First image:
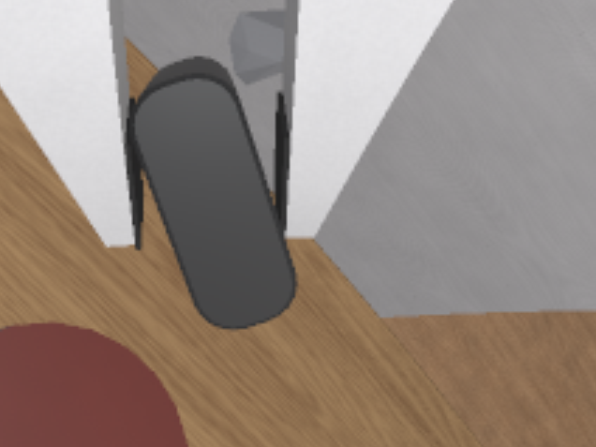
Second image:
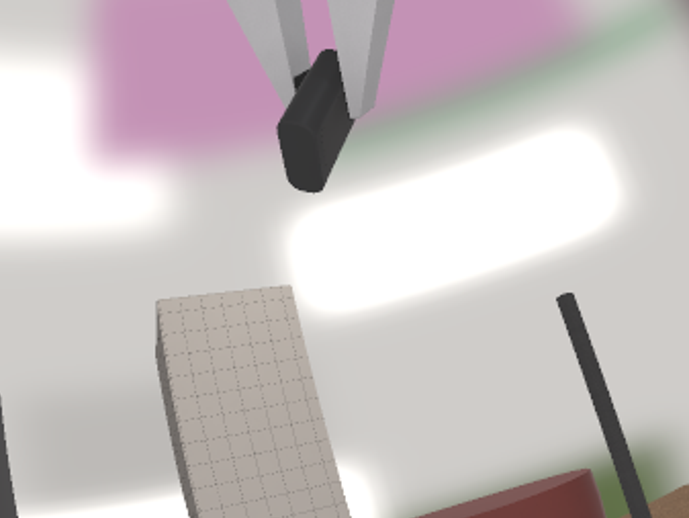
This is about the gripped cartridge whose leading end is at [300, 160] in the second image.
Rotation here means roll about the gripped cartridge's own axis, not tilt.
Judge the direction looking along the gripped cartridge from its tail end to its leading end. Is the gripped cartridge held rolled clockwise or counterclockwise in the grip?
counterclockwise
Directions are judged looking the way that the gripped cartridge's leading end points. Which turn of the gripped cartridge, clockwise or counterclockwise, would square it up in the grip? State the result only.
clockwise
